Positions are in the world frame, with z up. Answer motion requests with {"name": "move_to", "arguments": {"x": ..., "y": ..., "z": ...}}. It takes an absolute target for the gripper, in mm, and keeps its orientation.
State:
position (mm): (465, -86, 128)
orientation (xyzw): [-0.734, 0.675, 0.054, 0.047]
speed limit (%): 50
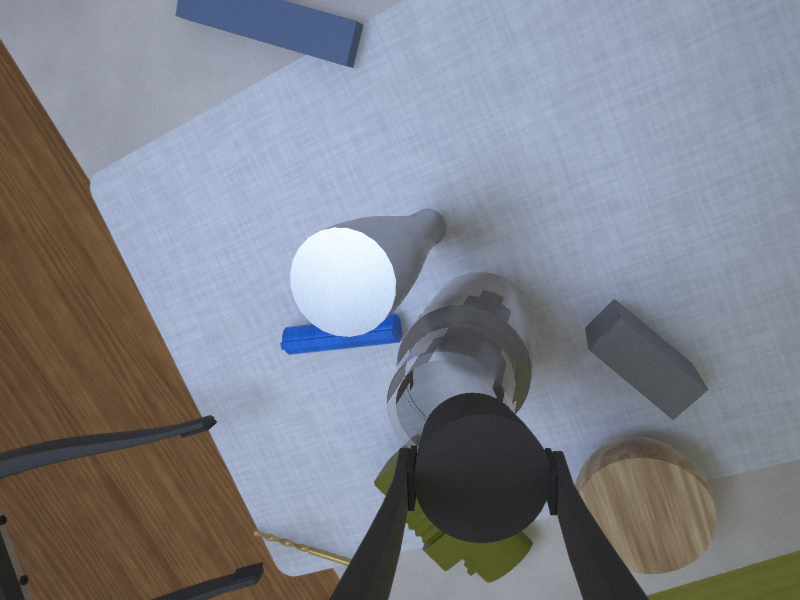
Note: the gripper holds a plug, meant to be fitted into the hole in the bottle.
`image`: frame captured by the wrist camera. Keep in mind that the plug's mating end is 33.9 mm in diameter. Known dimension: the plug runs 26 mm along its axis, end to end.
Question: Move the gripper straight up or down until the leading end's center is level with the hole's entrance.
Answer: {"name": "move_to", "arguments": {"x": 465, "y": -86, "z": 112}}

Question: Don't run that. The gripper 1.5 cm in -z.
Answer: {"name": "move_to", "arguments": {"x": 465, "y": -86, "z": 113}}
